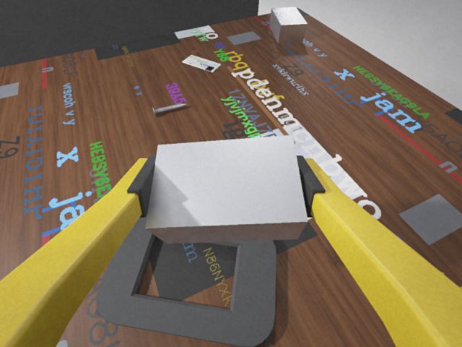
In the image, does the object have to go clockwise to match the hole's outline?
Yes.
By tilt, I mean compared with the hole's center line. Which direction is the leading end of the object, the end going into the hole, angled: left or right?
right
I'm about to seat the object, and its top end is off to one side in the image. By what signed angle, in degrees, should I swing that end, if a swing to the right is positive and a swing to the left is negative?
8°
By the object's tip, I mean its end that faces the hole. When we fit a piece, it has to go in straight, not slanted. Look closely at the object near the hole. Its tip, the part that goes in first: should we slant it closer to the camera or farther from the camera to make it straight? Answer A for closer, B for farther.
A
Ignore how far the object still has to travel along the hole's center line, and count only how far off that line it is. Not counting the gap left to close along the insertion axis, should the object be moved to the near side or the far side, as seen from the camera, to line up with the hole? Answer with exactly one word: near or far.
near
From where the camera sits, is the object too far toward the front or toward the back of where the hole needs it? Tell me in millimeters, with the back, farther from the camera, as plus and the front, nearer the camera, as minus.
+7.1 mm
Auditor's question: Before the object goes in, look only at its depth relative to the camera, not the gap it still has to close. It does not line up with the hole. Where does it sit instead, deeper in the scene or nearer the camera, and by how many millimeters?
Deeper in the scene, 7.1 mm
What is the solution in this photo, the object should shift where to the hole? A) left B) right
A
